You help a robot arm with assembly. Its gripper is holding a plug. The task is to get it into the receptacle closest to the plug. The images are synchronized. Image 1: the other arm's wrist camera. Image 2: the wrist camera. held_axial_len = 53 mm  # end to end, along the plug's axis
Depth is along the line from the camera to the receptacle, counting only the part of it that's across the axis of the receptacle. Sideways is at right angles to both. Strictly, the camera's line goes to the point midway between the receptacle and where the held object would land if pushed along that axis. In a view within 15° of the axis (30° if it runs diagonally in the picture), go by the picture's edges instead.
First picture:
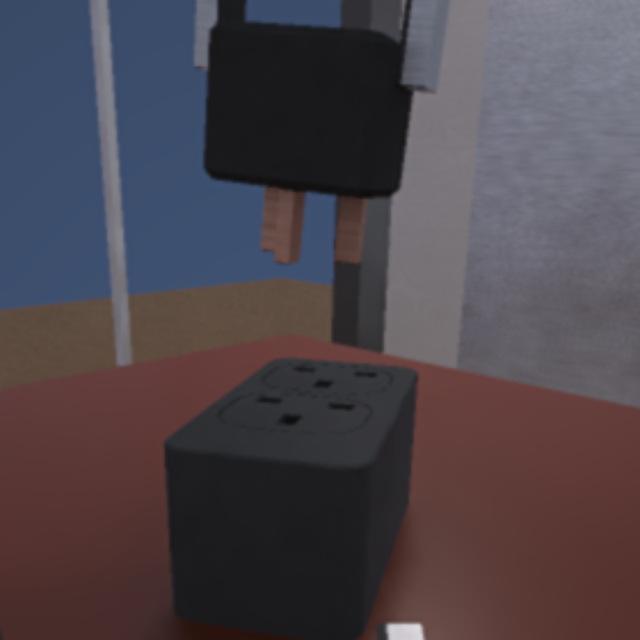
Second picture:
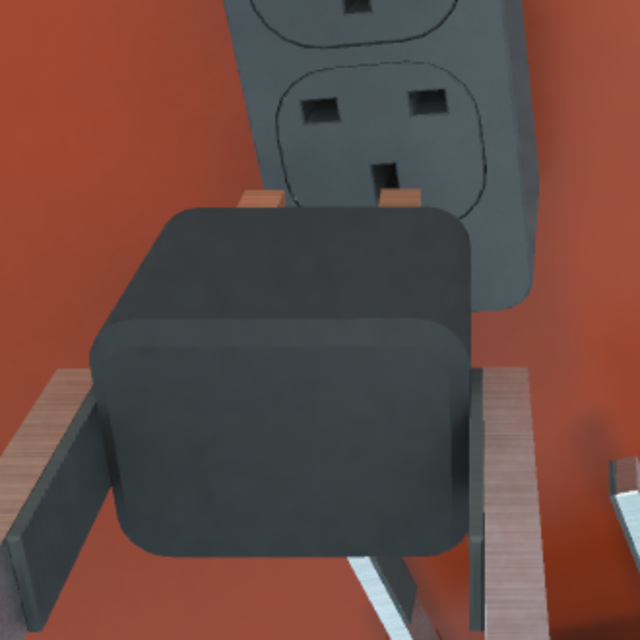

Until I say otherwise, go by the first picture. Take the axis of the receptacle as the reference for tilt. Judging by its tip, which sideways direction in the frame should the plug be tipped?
Right
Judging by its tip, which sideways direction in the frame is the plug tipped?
Left
